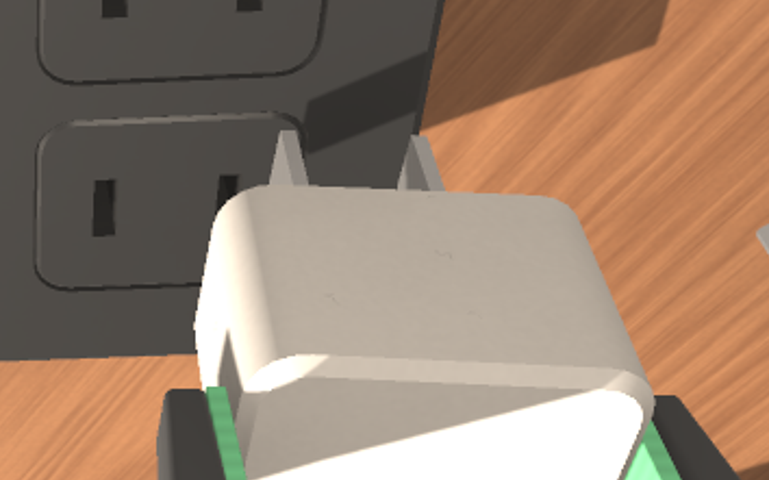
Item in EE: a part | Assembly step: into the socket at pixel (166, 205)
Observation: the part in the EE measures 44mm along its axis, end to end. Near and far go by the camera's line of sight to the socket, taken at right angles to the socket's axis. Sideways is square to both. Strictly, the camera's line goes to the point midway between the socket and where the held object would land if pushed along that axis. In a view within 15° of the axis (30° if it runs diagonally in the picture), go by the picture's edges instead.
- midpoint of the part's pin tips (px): (346, 157)
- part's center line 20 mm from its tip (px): (381, 283)
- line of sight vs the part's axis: 36.4°
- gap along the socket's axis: 2.8 mm
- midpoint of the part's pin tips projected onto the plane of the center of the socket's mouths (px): (340, 141)

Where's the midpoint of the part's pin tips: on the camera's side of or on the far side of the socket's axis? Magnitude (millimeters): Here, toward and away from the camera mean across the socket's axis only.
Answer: 1.6 mm to the camera's side

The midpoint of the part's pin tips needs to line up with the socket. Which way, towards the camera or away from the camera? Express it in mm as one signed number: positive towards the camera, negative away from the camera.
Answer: -1.6

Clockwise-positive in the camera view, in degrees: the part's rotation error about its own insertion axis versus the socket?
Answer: 3.9°

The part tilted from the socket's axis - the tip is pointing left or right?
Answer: right

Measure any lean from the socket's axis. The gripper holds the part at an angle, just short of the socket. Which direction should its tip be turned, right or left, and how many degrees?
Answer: Left, 2.6 degrees

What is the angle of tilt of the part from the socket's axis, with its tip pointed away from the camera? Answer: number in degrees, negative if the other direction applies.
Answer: 1.1

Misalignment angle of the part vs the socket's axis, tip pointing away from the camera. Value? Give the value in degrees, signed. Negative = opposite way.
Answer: 1.1

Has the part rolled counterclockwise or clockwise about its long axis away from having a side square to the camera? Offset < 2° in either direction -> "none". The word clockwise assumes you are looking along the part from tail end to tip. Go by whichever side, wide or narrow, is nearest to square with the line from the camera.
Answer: clockwise
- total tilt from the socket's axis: 2.8°
